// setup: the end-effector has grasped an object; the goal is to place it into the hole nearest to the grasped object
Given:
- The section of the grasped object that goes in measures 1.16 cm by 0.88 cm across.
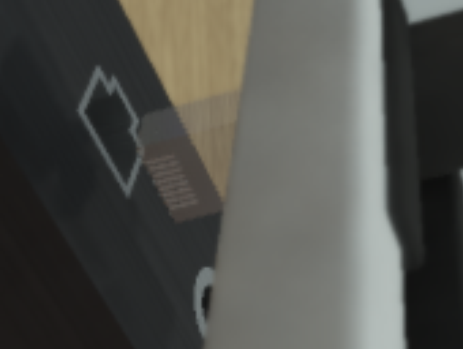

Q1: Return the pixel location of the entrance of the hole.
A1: (112, 131)
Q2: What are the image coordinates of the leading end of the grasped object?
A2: (158, 169)
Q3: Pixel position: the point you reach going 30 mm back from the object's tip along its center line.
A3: (401, 106)
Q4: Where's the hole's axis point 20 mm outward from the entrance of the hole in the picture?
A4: (259, 100)
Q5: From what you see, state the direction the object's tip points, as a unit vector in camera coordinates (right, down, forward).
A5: [-0.95, 0.25, 0.17]
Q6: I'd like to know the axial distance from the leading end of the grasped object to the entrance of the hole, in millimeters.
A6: 8.5 mm
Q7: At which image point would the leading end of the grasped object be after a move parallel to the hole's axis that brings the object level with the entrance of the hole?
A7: (94, 182)
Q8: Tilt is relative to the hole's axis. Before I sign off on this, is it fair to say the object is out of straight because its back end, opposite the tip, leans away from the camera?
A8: Yes
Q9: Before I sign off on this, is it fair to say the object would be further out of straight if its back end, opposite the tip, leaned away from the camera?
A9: Yes
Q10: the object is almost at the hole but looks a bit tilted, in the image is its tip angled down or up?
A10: its tip is angled down.
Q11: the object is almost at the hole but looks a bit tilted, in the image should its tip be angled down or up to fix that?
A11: its tip should be angled up.
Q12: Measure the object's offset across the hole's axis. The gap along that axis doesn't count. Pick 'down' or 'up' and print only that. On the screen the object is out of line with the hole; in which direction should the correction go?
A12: up
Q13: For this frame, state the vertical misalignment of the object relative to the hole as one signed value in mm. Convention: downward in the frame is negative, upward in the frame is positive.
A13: -5.6 mm
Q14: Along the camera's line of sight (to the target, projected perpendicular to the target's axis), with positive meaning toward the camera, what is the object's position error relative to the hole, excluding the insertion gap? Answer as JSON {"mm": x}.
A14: {"mm": 7.5}
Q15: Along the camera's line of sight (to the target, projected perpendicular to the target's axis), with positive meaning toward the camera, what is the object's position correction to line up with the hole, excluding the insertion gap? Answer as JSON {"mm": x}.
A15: {"mm": -7.5}
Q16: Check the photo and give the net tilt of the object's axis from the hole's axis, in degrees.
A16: 6°
